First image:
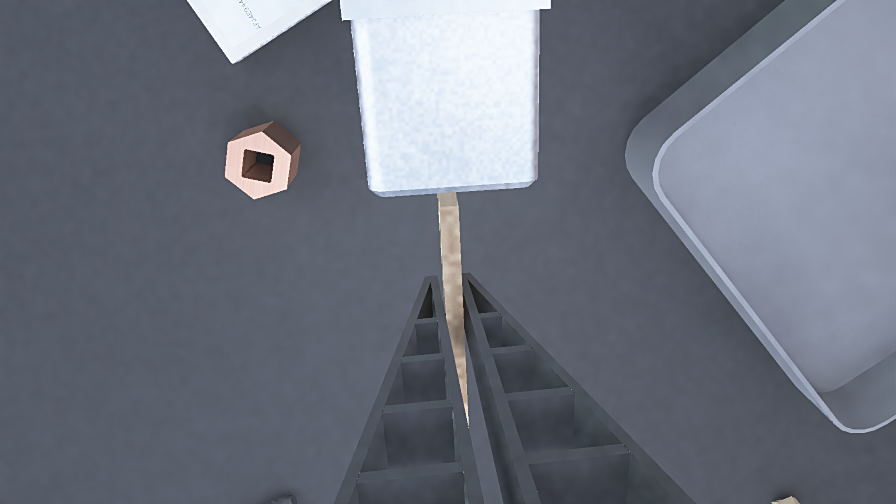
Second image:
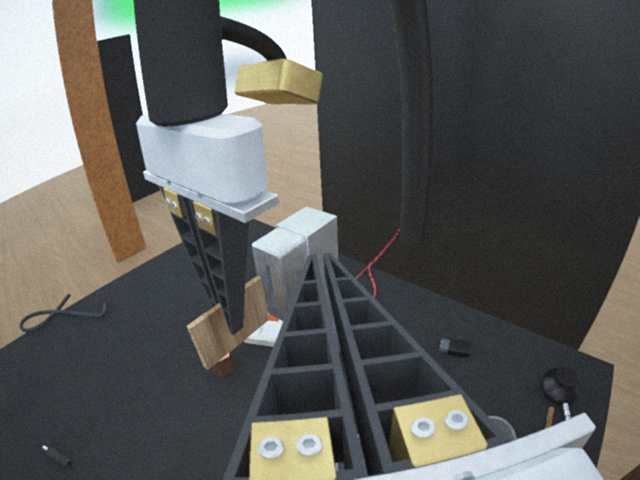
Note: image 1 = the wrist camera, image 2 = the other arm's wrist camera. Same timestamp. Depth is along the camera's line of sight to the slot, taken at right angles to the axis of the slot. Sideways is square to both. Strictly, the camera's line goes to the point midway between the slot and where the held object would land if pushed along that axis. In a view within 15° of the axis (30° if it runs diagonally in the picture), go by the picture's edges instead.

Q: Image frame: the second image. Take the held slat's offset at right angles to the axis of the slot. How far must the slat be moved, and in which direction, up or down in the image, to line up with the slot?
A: 4 mm up
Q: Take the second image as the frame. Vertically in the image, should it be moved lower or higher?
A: Higher
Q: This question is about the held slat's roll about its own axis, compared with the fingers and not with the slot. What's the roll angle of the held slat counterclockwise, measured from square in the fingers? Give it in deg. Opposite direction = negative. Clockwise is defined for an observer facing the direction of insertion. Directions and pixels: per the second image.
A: 3.2
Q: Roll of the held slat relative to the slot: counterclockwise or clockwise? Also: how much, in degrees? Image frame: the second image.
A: 1.3° counterclockwise
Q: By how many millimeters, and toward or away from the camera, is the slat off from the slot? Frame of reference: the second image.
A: 5 mm away from the camera.
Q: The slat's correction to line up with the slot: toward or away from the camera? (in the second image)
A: Toward
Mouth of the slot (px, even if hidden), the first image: (448, 149)
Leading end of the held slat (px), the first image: (445, 178)
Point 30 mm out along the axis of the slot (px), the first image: (453, 260)
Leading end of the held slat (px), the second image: (263, 298)
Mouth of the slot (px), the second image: (271, 287)
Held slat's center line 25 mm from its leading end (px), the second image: (241, 315)
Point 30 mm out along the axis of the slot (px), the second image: (244, 306)
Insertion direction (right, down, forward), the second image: [0.61, -0.45, 0.66]
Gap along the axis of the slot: 9 mm
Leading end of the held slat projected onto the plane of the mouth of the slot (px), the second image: (271, 292)
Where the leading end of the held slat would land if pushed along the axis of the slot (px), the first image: (443, 144)
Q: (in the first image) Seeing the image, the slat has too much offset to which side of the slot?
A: The left
